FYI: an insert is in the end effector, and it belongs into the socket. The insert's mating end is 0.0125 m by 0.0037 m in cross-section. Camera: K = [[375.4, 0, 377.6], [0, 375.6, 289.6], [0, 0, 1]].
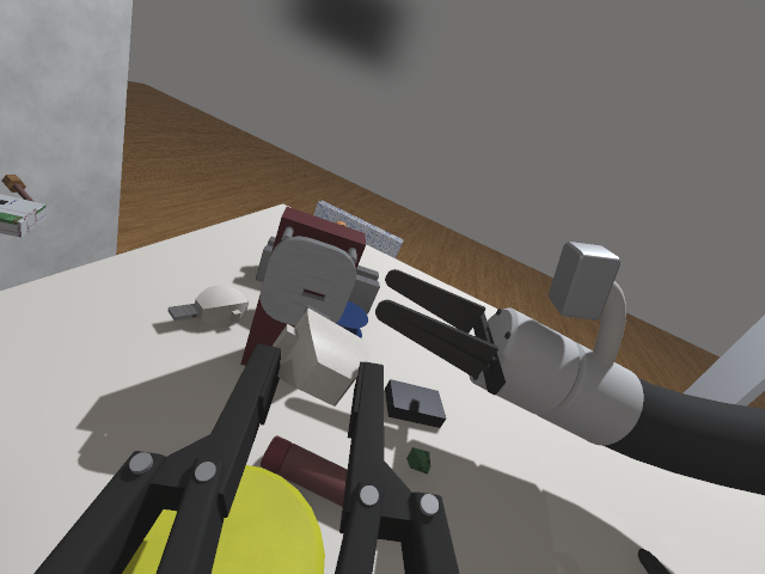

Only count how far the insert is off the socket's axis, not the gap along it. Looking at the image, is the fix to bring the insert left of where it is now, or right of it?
The fix is to bring it left.

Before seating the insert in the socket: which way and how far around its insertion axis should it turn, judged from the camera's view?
counterclockwise 16°

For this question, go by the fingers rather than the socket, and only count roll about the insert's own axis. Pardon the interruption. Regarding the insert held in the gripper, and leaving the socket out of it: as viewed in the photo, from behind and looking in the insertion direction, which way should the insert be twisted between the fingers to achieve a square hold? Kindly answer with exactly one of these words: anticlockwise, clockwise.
anticlockwise

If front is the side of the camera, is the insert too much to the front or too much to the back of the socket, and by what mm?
Too much to the front, 21.0 mm.

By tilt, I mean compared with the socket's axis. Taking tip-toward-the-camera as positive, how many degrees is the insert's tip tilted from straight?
-11 degrees

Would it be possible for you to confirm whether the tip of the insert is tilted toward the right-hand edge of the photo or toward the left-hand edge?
It is tilted toward the left-hand edge.
